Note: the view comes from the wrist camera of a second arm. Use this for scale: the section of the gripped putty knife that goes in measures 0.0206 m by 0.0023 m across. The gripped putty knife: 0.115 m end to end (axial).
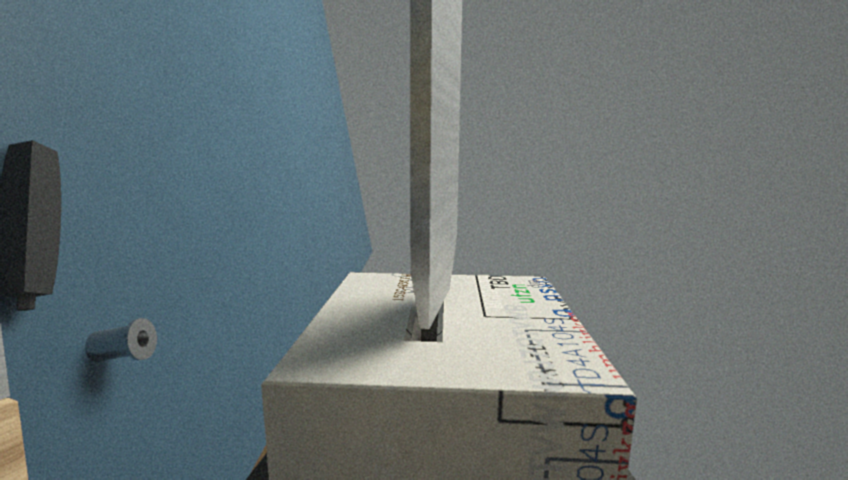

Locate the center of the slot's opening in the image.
(427, 306)
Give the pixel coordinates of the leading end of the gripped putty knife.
(436, 306)
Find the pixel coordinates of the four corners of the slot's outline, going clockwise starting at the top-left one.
(421, 283), (440, 283), (436, 339), (410, 338)
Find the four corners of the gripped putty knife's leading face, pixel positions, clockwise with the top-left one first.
(442, 288), (449, 289), (428, 329), (419, 328)
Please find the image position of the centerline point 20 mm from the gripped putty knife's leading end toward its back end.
(438, 164)
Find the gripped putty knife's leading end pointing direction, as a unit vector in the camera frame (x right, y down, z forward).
[-0.01, 0.98, 0.21]
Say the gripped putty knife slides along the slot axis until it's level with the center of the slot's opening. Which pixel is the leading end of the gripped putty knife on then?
(436, 311)
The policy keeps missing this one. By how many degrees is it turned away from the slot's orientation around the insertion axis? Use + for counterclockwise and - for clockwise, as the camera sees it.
-10°
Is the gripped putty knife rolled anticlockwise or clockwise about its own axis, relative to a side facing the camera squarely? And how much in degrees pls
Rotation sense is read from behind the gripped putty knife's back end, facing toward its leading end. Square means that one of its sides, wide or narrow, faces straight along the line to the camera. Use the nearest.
11° clockwise
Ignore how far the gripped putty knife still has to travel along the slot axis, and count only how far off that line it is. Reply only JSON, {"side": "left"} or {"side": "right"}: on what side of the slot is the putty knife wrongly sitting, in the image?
{"side": "right"}
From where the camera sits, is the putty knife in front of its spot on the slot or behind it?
in front
